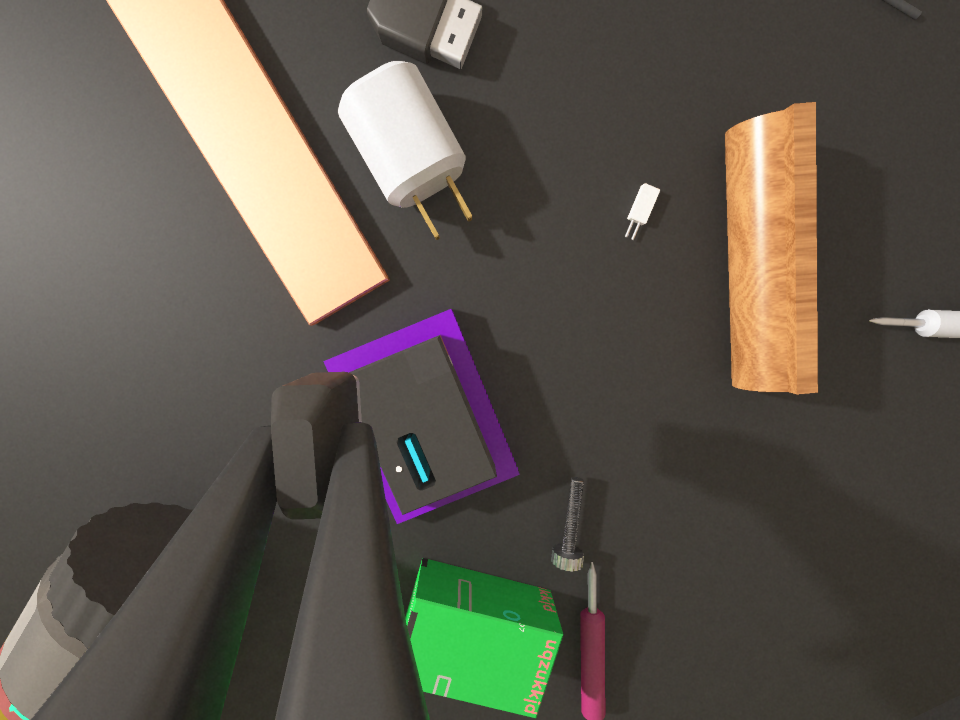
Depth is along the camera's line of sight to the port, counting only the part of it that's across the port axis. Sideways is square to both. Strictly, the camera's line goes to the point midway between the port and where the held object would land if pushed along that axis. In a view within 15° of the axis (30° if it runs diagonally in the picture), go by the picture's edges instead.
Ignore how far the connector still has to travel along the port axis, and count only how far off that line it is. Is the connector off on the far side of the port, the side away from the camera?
No
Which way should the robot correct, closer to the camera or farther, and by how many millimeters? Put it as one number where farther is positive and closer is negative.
+16.9 mm
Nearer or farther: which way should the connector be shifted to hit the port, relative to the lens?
Farther
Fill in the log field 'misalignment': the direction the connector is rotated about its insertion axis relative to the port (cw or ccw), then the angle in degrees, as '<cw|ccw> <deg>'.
cw 20
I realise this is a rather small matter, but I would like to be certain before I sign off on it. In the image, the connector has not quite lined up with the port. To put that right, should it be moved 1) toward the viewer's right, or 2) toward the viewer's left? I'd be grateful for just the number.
1
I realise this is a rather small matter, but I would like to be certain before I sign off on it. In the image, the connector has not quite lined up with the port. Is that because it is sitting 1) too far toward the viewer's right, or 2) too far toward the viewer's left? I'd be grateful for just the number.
2
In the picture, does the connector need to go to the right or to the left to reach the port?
It needs to go to the right.
